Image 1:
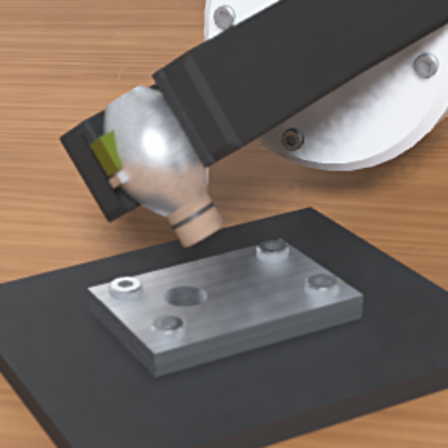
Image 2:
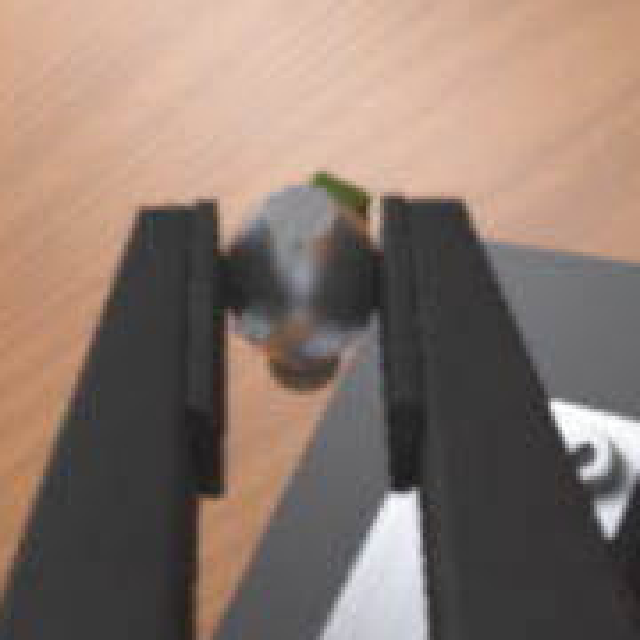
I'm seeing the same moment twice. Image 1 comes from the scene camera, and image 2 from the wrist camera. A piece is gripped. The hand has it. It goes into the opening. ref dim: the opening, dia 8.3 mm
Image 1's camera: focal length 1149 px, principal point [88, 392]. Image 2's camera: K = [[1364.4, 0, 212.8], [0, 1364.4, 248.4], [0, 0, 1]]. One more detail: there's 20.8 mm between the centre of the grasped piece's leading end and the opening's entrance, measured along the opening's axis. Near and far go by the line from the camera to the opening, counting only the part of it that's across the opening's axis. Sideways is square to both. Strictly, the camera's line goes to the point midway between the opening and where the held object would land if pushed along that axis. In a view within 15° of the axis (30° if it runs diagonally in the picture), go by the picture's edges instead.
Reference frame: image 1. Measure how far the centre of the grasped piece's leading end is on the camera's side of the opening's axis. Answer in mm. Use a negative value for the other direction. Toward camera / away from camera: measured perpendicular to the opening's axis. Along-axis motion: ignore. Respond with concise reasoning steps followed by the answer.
Image 1: leading end at [204, 235], opening at [185, 296]
Image 2: leading end at [303, 363], opening at [504, 522]
Let g be the gap along the axis, d the offset away from image 1's camera, and s the offset to the right in image 1
s ≈ 3.5 mm
In image 1 it looks 10.0 mm out along the axis: 0.88 g + 0.47 d = 10.0
In image 2 it looks 27.1 mm out along the axis: 0.6 g - 0.78 d + 0.17 s = 27.1
Solving: g = 20.9 mm, d = -17.9 mm
So: 17.9
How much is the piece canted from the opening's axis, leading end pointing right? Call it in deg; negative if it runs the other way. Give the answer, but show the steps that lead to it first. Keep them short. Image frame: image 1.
Leading end at [204, 235]
20 mm back along its center line: [144, 131]
If it were straight, that would be at [203, 120]
The difference has a component of 60.6 px left
At about 6.21 px/mm, that's 60.6 / 6.21 = 9.8 mm
Its tail end leans asin(9.8 / 20) = 29° that way, so its leading end points right
So: 29
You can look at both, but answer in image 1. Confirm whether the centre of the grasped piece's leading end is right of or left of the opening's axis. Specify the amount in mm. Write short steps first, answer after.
Leading end at [204, 235], opening at [185, 296]
Gap along the axis ≈ 20.8 mm
Pushed straight in, it lands at [205, 342]
Its miss has a component of 19.4 px right
Scale that way ≈ 5.46 px/mm
Offset = 19.4 / 5.46 = 3.6 mm
So: right, 3.6 mm
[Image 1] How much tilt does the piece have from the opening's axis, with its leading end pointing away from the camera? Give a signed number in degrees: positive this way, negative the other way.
-20
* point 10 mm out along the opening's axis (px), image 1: [184, 248]
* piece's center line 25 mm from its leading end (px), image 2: [300, 222]
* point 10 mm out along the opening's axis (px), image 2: [456, 485]
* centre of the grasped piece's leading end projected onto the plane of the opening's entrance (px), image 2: [406, 443]
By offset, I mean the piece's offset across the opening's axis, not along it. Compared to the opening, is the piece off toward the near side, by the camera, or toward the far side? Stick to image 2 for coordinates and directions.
Toward the far side, 18.2 mm.
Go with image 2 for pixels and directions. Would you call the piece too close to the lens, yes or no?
No
